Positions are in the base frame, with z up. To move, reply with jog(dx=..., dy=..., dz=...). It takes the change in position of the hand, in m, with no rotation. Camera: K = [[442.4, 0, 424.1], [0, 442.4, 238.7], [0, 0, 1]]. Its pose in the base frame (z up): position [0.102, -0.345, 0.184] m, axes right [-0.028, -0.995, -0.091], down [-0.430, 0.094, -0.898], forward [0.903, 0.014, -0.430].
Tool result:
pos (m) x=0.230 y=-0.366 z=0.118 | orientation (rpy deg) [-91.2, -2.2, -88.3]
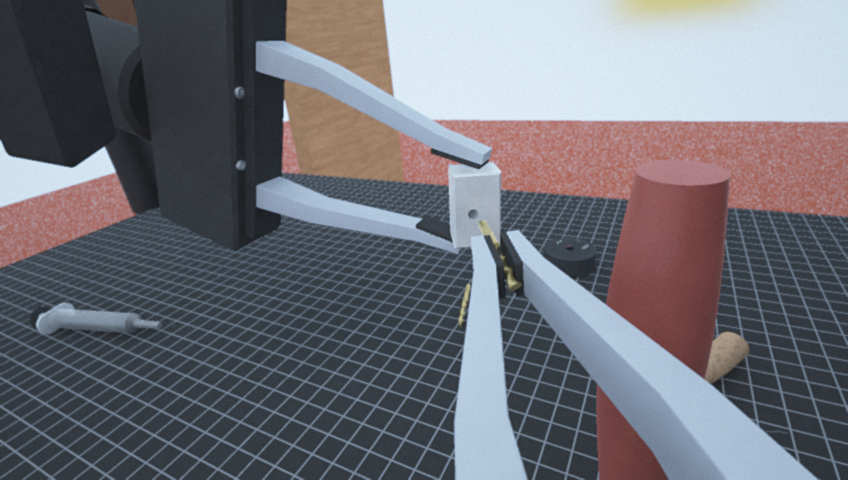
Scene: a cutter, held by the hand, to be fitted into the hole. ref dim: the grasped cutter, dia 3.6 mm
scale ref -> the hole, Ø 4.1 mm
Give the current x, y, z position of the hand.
x=0.230 y=-0.366 z=0.118

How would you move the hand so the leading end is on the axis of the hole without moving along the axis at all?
jog(dx=0.000, dy=0.003, dz=0.003)
